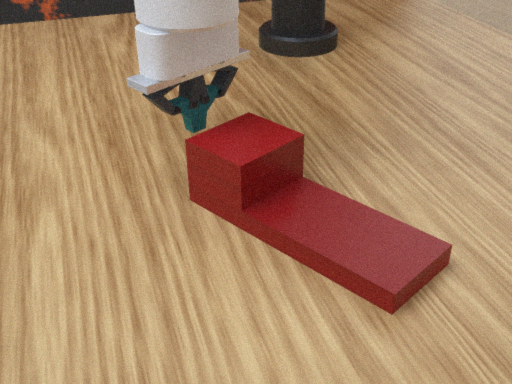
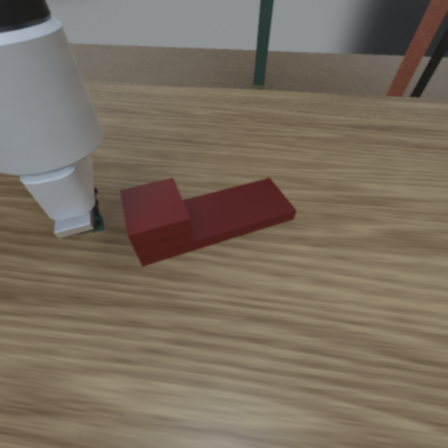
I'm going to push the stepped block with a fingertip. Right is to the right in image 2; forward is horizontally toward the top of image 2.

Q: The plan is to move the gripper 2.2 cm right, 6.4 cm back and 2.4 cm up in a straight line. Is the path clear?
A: Yes
